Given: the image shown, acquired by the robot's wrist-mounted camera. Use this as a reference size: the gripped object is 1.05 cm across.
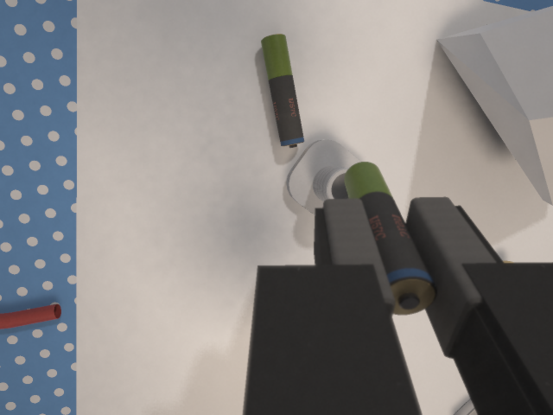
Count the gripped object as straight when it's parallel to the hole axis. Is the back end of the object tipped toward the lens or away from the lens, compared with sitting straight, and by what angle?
Toward the lens, 6°
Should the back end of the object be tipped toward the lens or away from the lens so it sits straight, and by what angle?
Away from the lens, 6°
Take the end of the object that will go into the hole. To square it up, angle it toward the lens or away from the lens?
Toward the lens
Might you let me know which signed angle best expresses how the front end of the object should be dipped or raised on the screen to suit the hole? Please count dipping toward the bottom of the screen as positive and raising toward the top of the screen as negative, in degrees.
+27°
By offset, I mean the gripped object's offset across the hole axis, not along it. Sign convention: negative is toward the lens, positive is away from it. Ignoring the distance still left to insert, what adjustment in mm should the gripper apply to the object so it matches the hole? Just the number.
12.0
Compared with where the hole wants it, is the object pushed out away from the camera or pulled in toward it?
Pulled in
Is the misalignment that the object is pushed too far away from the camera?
No
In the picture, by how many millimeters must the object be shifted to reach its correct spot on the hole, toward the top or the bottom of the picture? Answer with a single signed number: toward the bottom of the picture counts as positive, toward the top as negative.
+5.1 mm
